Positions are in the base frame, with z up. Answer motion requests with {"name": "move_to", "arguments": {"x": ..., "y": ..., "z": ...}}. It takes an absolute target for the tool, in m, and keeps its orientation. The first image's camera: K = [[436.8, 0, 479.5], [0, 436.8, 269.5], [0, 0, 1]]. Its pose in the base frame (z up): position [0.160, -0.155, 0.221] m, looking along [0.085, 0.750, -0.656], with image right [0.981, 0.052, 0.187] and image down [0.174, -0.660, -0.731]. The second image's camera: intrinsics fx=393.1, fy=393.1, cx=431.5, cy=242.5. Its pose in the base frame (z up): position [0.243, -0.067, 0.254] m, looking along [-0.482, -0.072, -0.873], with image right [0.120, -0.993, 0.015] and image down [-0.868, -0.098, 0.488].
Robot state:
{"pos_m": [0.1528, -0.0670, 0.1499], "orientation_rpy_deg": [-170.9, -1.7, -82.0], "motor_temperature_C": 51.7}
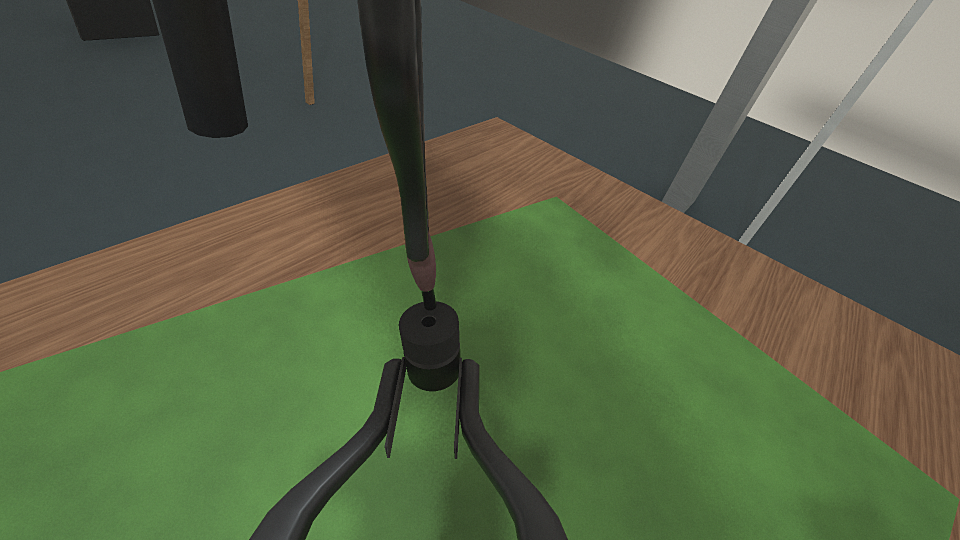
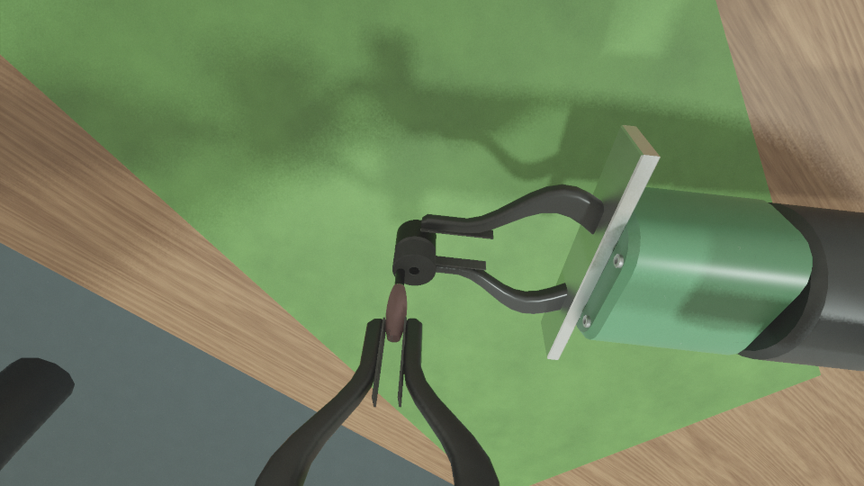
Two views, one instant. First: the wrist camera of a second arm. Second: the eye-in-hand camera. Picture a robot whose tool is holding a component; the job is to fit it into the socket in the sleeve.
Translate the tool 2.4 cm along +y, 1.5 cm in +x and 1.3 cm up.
{"name": "move_to", "arguments": {"x": 0.1678, "y": -0.0430, "z": 0.1629}}
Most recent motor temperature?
51.7 C
